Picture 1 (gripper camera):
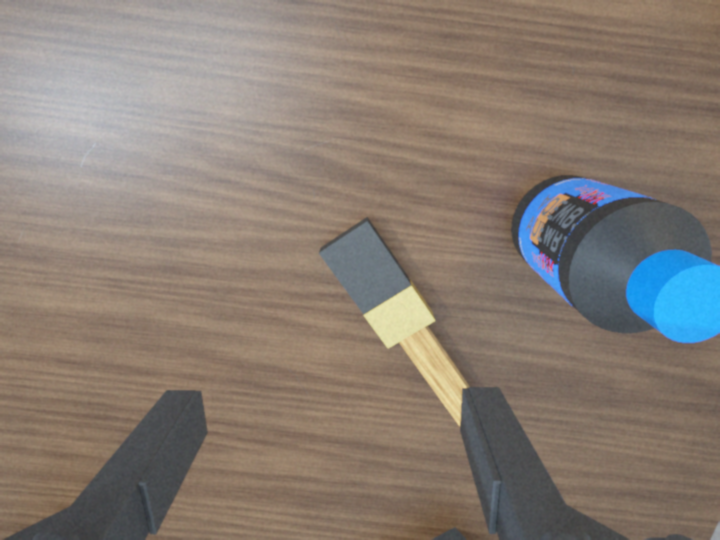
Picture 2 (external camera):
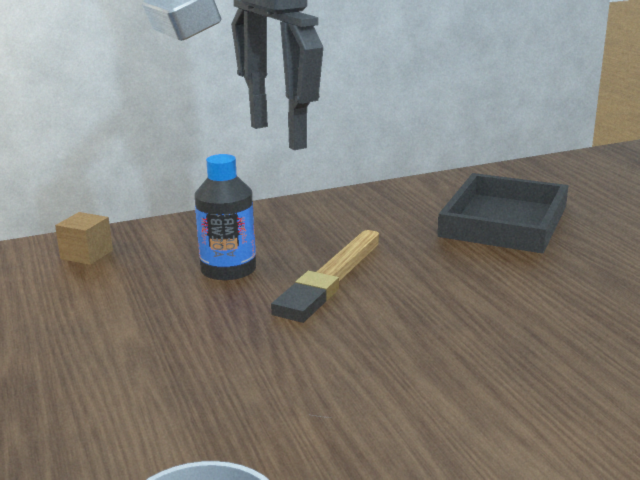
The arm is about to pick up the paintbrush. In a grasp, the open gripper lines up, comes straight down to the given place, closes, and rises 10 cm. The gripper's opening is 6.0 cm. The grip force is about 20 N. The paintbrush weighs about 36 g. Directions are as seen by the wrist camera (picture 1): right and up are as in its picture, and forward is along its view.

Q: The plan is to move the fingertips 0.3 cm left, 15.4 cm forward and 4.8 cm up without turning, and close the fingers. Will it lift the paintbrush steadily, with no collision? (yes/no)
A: no

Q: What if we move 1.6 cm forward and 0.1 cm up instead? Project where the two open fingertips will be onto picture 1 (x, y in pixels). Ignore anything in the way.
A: [225, 389] and [447, 387]

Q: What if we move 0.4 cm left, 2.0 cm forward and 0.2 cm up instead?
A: [214, 381] and [429, 378]

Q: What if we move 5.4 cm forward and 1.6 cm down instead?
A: [256, 411] and [427, 409]

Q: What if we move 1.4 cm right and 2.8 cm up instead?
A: [265, 291] and [521, 287]

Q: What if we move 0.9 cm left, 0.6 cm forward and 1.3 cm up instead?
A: [174, 353] and [416, 350]

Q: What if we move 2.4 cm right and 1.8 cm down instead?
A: [306, 487] and [563, 485]

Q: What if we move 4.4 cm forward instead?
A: [249, 370] and [431, 368]

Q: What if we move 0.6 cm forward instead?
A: [213, 404] and [455, 401]
